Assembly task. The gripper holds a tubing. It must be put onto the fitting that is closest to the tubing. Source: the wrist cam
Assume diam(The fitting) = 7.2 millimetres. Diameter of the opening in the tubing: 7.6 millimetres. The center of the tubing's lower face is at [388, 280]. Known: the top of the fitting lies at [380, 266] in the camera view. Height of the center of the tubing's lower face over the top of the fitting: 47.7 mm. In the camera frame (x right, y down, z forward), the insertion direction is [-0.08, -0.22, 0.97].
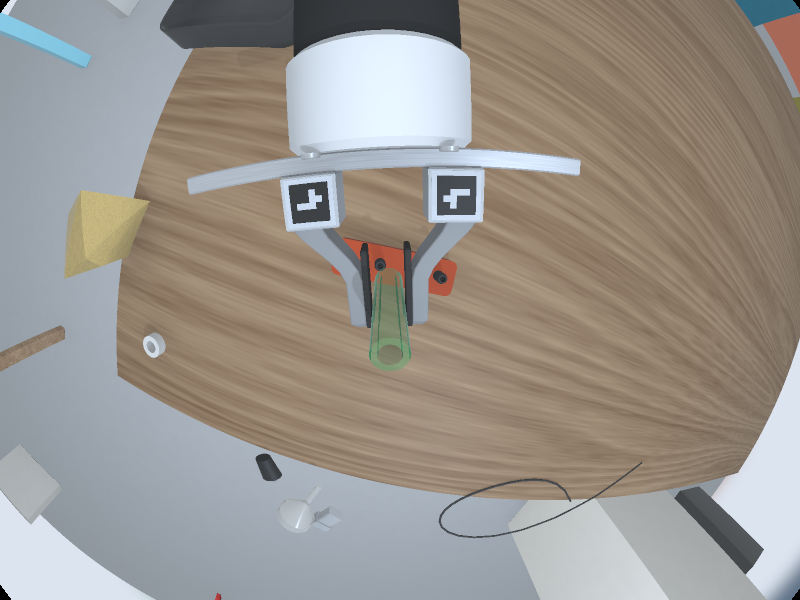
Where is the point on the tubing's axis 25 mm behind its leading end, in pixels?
[389, 306]

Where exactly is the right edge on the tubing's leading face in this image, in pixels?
[402, 280]

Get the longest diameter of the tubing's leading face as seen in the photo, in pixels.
27

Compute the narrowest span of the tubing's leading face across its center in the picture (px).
25

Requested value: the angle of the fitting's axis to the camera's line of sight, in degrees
6

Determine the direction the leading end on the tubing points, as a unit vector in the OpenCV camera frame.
[-0.05, -0.45, 0.89]

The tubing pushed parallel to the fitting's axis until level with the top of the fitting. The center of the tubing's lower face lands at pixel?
[385, 267]

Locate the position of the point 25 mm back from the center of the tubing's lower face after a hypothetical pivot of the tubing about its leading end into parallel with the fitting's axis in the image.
[391, 291]

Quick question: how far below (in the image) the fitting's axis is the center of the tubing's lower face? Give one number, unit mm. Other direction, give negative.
1.1

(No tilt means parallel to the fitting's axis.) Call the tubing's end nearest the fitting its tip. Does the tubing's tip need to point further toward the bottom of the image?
Yes

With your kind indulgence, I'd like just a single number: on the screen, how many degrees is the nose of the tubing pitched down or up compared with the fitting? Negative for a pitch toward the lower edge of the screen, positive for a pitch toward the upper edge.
+14°

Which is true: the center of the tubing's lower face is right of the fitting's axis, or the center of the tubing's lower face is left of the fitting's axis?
right

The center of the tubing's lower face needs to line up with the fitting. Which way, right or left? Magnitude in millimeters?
3.1 mm left
